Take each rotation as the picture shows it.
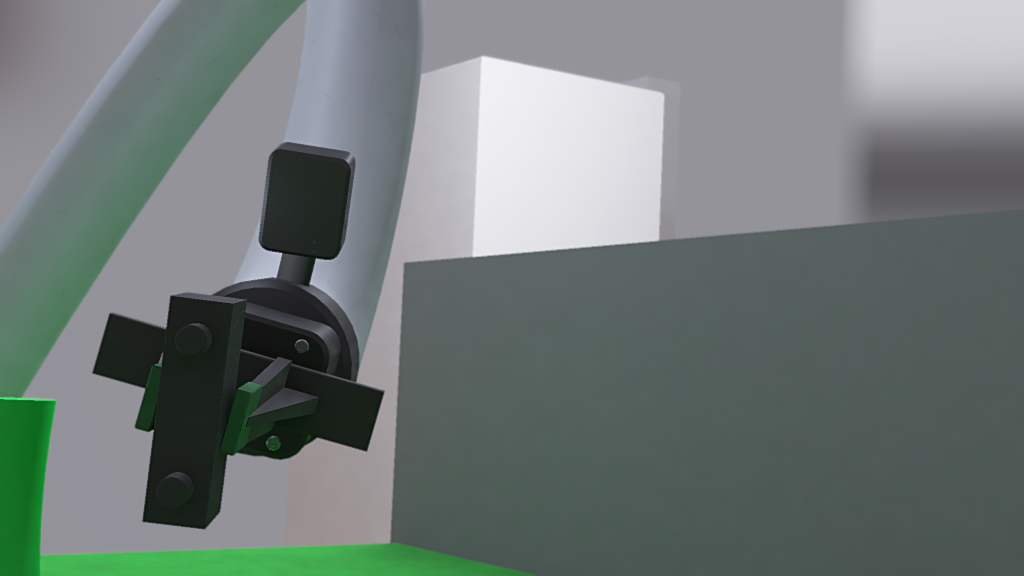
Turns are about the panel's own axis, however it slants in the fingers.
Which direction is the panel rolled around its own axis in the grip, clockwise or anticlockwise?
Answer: Anticlockwise
